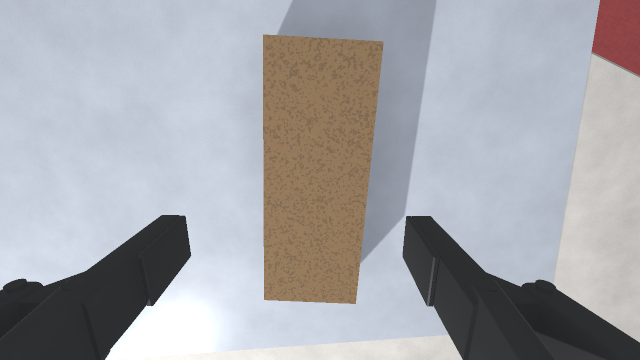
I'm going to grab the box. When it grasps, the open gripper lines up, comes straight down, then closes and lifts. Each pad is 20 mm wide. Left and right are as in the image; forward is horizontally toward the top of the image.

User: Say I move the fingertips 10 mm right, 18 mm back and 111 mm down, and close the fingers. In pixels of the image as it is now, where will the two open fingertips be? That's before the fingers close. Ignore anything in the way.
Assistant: [260, 191] and [376, 191]

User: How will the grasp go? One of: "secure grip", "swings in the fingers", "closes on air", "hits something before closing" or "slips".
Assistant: secure grip

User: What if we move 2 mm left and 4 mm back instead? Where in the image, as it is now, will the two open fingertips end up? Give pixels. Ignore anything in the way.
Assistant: [186, 244] and [399, 245]

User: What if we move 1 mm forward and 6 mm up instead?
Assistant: [182, 239] and [408, 240]

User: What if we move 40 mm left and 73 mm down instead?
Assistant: [175, 184] and [316, 185]
